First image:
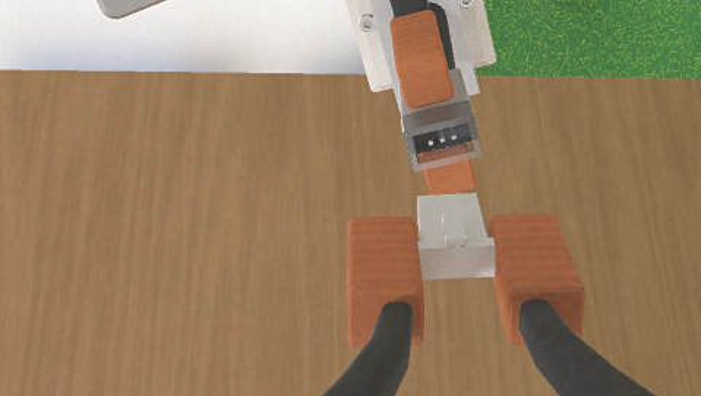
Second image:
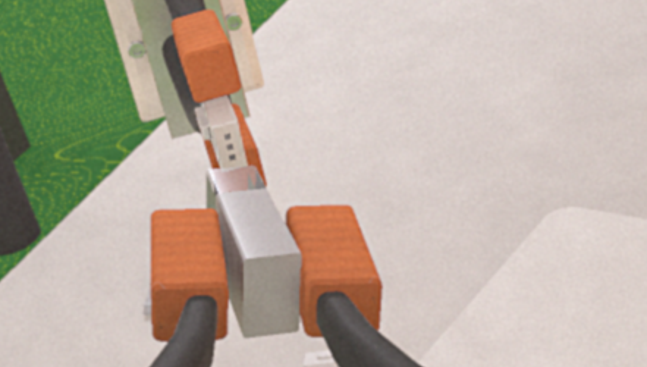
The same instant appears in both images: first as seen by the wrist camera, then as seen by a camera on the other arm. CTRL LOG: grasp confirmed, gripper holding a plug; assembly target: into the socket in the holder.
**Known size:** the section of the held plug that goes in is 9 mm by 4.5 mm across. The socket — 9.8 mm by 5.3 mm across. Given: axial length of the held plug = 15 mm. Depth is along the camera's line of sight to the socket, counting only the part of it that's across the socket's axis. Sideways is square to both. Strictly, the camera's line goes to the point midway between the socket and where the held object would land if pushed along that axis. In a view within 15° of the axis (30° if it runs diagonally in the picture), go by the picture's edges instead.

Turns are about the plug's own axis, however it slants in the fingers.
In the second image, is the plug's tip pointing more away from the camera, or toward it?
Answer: toward
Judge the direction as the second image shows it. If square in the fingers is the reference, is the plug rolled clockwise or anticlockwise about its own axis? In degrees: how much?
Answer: clockwise, 2 deg
